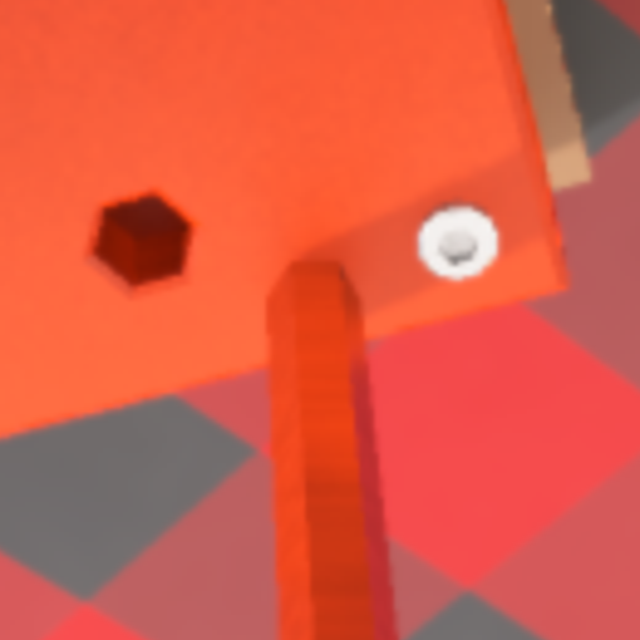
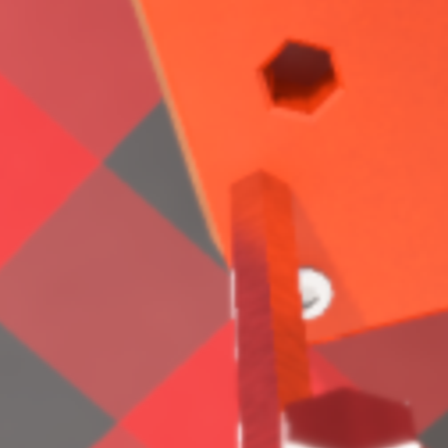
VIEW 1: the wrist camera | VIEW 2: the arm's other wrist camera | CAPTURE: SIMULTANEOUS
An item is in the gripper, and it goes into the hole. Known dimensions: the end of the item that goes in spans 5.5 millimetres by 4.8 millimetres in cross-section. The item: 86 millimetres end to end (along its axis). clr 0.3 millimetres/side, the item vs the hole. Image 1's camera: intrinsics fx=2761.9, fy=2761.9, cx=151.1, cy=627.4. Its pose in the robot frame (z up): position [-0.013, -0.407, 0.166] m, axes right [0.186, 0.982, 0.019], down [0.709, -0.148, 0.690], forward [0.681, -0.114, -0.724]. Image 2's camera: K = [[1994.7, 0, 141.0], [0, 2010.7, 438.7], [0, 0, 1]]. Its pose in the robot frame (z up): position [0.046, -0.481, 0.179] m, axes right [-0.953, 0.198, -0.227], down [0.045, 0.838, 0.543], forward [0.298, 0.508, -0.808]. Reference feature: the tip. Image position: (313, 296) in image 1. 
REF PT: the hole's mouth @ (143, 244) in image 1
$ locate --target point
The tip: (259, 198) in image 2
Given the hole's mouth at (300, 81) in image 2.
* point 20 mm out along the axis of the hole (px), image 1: (131, 419)
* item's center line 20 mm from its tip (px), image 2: (268, 316)
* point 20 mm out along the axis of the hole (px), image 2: (299, 185)
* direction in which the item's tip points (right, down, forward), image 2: [0.02, -0.52, 0.85]
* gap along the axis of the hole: 0.3 mm
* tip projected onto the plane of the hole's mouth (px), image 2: (259, 197)
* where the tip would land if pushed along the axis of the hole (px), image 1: (313, 294)
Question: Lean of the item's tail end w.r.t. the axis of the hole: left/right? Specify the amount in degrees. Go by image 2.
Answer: 3° right
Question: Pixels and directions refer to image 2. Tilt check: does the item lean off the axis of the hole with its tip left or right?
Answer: left
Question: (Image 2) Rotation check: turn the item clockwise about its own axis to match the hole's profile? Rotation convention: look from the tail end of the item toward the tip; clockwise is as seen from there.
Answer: no
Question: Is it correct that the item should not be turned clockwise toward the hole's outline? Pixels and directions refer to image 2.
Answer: Yes
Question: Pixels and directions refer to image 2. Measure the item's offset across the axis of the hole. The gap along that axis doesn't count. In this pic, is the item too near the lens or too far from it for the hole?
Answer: Too far
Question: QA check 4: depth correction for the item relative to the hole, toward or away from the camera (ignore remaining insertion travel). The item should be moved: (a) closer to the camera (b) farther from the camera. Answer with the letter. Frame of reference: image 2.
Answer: a
